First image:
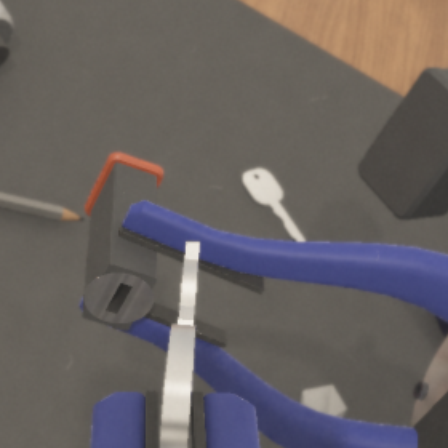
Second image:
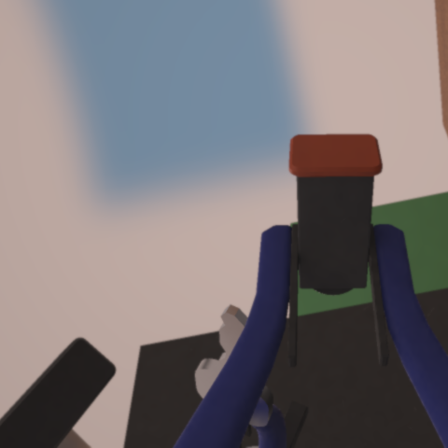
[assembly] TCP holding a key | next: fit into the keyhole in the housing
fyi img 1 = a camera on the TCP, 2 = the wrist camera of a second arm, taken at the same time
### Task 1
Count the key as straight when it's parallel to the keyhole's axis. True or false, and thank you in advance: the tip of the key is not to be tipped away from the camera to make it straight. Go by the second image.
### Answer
False
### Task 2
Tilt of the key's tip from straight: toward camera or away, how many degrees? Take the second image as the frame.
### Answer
Toward, 8°
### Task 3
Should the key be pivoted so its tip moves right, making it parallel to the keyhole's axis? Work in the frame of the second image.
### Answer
No
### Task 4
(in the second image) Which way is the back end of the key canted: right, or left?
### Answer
It's canted left.
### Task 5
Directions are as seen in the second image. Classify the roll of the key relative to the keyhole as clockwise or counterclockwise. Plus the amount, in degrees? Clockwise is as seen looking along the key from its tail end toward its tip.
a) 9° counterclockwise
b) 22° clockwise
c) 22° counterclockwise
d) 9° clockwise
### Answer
c
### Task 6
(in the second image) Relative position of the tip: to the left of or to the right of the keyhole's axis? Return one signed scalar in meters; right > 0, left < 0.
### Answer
-0.025
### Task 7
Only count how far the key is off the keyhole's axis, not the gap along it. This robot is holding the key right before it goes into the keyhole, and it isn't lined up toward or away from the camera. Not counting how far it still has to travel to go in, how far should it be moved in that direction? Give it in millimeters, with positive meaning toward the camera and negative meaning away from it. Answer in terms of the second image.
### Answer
-3 mm
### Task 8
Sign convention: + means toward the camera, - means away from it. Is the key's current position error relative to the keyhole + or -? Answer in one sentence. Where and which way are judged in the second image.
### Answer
The error is +.
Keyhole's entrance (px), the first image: [118, 298]
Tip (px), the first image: [193, 246]
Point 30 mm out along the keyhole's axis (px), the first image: [113, 419]
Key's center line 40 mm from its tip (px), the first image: [179, 400]
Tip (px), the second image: [232, 310]
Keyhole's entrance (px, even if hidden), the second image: [332, 271]
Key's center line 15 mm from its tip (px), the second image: [233, 341]
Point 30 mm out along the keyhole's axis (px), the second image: [330, 348]
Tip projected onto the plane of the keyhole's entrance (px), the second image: [229, 288]
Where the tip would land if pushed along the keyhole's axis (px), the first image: [191, 218]
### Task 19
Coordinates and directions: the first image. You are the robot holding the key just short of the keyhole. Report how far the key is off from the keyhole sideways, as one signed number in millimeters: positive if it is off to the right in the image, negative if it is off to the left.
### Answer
+14 mm
